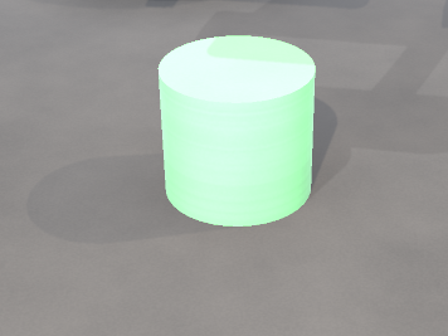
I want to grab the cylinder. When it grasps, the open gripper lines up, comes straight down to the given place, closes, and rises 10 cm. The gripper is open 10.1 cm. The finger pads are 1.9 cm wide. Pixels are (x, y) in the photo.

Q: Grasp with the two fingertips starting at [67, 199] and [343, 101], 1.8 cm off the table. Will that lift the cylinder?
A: Yes
